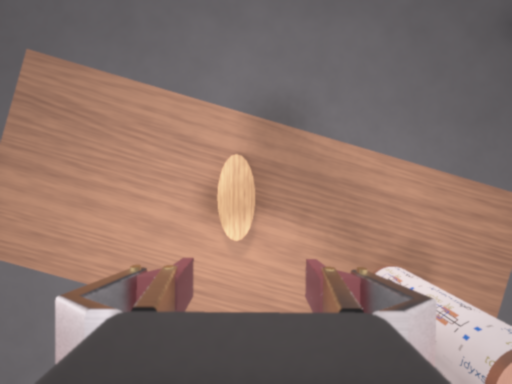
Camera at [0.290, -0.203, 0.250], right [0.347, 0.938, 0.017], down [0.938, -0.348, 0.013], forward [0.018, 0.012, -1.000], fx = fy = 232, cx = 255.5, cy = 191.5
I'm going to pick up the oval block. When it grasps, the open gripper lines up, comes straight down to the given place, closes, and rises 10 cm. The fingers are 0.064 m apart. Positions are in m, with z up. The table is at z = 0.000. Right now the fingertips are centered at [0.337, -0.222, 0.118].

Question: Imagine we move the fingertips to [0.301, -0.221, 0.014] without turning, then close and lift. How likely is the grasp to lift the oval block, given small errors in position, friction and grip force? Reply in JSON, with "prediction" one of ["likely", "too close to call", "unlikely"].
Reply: {"prediction": "likely"}

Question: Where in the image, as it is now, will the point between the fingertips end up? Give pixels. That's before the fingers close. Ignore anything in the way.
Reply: [238, 205]

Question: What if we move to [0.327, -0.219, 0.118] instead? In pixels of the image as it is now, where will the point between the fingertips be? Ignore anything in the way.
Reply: [247, 259]

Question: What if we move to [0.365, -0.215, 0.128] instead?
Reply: [280, 329]
